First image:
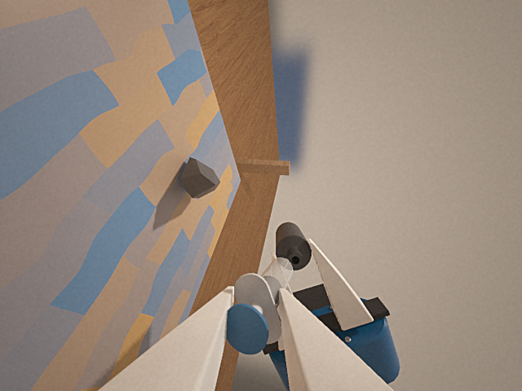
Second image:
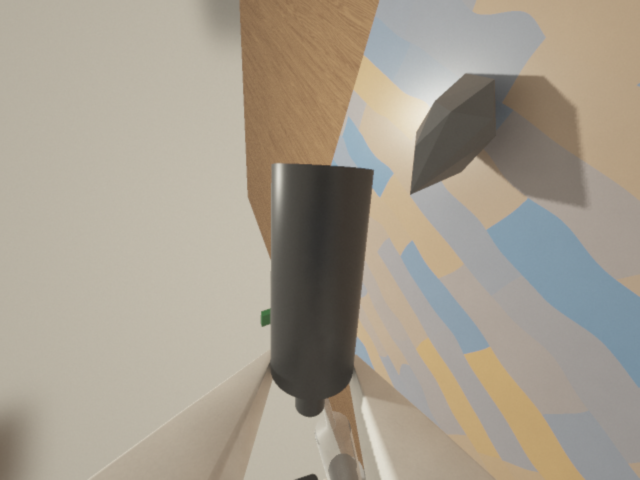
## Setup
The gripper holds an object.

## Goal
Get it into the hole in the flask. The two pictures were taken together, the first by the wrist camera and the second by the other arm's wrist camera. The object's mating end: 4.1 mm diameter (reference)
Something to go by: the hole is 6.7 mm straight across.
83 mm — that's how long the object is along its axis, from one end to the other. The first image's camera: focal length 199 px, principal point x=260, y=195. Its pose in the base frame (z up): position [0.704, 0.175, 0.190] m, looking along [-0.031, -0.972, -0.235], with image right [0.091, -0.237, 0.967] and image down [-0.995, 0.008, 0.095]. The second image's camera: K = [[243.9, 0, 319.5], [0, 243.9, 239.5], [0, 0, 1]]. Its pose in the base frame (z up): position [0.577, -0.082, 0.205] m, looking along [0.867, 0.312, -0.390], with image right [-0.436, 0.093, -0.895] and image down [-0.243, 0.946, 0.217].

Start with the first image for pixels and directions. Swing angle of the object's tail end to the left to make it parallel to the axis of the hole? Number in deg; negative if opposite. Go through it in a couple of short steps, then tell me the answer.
Tip at x=286, y=260
50 mm back along its center line: x=268, y=290
If it were straight, that would be at x=291, y=292
The difference has a component of 22.6 px to the left
At about 1.8 px/mm, that's 22.6 / 1.8 = 12.6 mm
Its tail end leans asin(12.6 / 50) = 15° that way, so its tip points to the right
Final answer: -15
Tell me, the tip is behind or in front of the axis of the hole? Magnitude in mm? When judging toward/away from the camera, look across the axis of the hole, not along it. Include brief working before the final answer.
The first image: tip at x=286, y=260, hole at x=295, y=260
The second image: tip at x=325, y=401, hole at x=309, y=403
Let g be the gap along the axis, d the offset away from the first image's camera, and s the offset to the right in the first image
s ≈ -7.0 mm
In the first image it looks -1.4 mm out along the axis: 0.34 g + 0.94 d + 0.06 s = -1.4
In the second image it looks -0.7 mm out along the axis: 0.67 g + 0.73 d + 0.12 s = -0.7
Solving: g = 2.2 mm, d = -1.8 mm
Final answer: 1.8 mm in front
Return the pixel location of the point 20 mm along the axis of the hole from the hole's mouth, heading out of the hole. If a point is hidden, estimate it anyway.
x=298, y=270
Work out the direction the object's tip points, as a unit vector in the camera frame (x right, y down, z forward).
[0.33, -0.03, 0.94]
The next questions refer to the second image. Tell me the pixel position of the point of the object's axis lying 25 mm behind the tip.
x=335, y=440
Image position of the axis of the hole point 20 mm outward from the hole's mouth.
x=307, y=440
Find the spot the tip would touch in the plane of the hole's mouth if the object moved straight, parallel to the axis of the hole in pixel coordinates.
x=325, y=397
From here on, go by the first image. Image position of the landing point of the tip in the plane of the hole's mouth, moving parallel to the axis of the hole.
x=286, y=259
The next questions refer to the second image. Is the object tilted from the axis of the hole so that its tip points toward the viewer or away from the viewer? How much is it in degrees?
6° toward
